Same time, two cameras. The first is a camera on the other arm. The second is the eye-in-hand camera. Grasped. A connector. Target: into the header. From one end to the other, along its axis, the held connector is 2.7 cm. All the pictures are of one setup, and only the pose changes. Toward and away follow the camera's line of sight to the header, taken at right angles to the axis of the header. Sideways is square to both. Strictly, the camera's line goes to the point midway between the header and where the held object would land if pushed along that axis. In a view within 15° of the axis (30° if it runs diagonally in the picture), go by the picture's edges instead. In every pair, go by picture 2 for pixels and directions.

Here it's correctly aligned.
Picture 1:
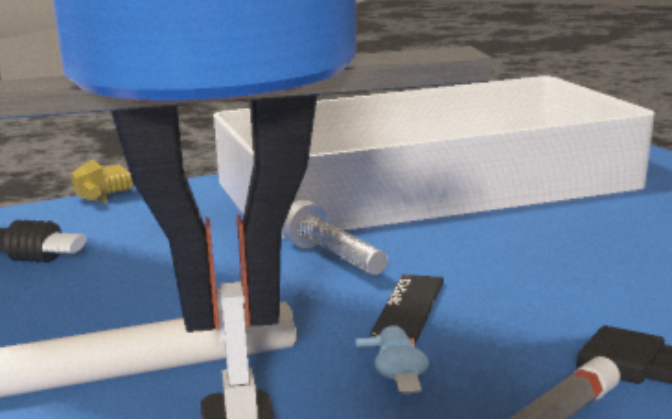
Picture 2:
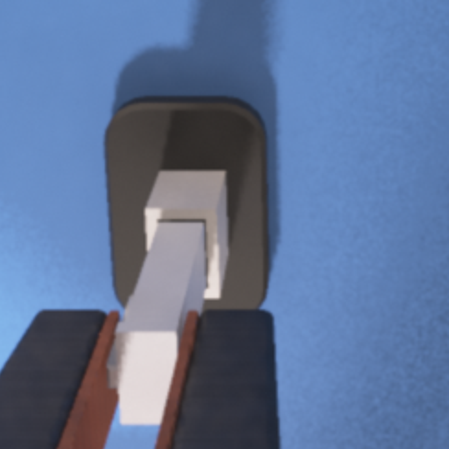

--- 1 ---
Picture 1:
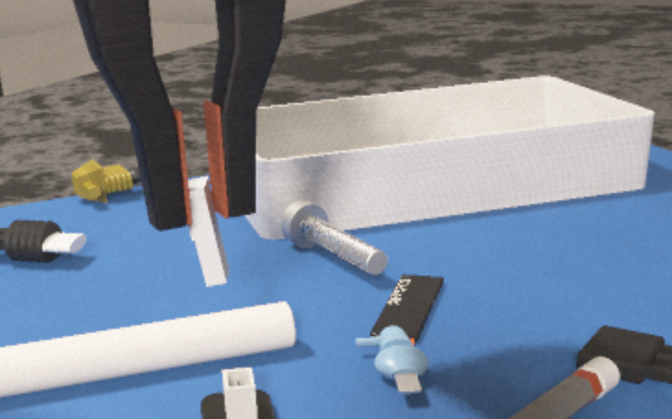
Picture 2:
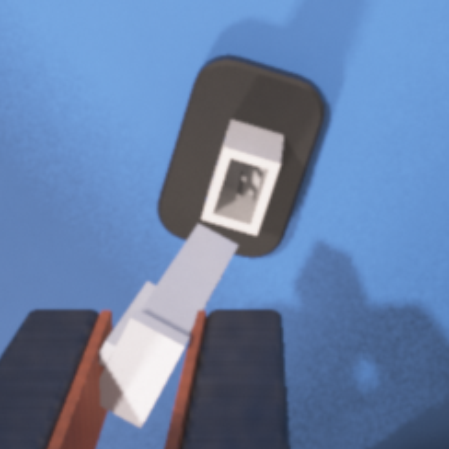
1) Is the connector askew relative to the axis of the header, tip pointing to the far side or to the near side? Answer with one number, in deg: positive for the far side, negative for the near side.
1.4
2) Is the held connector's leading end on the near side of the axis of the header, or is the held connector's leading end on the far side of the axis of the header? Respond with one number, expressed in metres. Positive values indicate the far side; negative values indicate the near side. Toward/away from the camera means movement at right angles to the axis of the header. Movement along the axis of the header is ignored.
-0.0030
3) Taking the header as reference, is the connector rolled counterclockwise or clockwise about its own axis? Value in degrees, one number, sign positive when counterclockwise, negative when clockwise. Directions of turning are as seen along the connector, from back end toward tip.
-9.2
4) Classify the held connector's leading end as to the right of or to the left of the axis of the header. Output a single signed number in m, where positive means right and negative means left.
-0.0029
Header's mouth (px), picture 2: (240, 191)

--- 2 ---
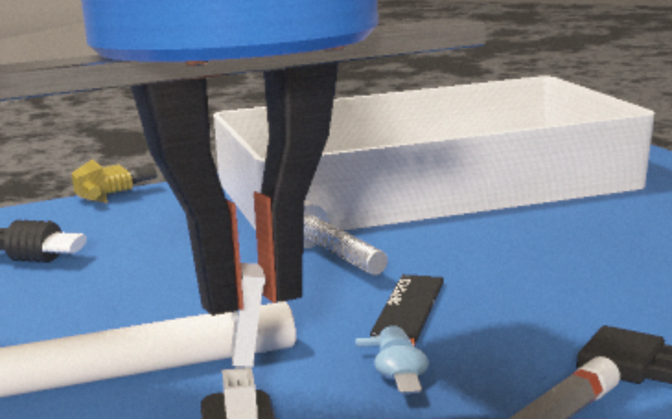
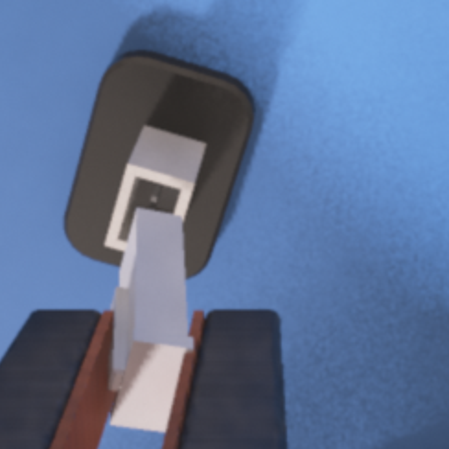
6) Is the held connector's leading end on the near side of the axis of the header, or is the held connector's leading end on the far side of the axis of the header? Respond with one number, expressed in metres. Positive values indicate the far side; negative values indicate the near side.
0.0002
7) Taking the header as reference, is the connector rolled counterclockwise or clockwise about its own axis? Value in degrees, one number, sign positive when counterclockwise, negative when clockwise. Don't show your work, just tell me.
1.0
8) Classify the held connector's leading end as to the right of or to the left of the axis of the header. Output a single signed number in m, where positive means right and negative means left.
0.0013
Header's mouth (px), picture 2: (149, 214)

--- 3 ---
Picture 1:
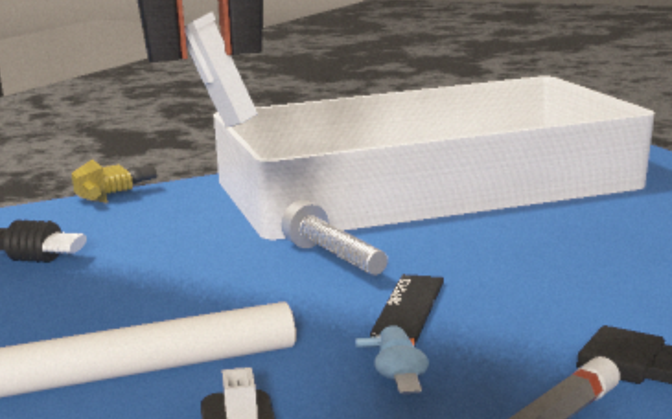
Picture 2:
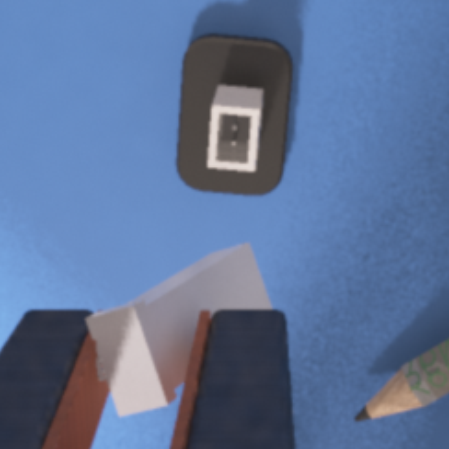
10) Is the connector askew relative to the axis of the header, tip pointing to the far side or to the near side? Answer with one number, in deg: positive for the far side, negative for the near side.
4.8
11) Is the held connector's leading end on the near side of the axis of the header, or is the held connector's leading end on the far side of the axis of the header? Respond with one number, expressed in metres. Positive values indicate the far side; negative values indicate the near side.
-0.0093
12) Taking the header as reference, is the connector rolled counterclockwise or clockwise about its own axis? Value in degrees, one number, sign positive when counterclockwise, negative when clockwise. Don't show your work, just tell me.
28.0
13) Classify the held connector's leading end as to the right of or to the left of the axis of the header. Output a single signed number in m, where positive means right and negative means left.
0.0056
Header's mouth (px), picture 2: (233, 138)
